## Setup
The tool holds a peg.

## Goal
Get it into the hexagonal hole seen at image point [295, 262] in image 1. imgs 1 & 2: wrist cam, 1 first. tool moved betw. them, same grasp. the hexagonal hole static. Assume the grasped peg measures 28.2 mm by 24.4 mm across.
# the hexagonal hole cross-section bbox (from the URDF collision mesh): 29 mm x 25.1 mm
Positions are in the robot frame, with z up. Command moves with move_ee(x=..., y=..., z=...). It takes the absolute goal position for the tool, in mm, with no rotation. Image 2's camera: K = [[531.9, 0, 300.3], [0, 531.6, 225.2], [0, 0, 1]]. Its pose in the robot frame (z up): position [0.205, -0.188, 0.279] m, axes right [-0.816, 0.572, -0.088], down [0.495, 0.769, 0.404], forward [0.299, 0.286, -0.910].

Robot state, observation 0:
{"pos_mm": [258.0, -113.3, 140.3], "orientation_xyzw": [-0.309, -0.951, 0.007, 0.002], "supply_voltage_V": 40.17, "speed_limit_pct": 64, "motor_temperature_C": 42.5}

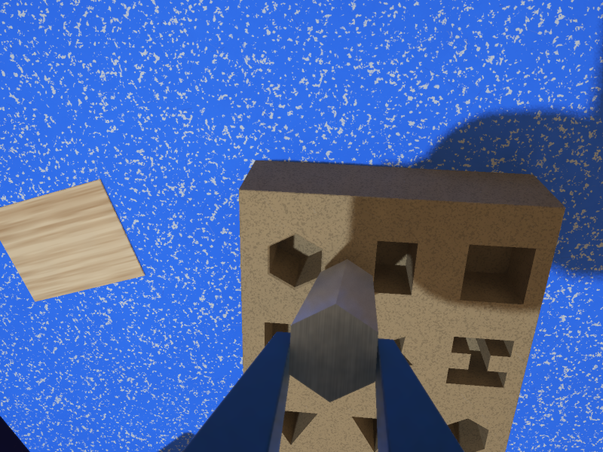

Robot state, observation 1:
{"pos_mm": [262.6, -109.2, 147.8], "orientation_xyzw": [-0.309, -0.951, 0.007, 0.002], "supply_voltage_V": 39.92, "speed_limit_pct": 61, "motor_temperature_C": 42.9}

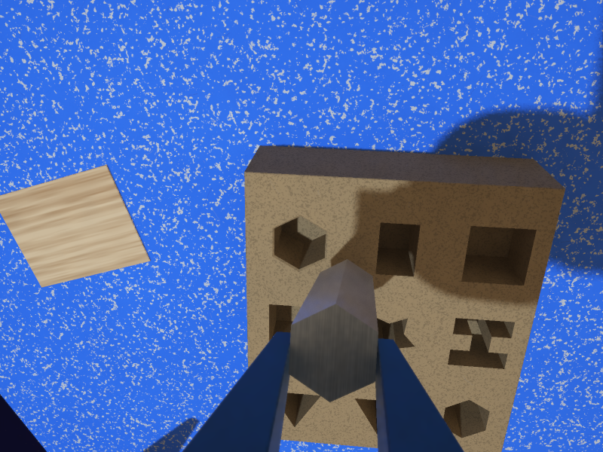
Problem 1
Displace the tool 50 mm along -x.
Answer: move_ee(x=212.6, y=-109.2, z=147.8)
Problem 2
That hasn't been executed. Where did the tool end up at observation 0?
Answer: [258.0, -113.3, 140.3]
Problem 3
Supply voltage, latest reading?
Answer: 39.92 V
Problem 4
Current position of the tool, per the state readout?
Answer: [262.6, -109.2, 147.8]
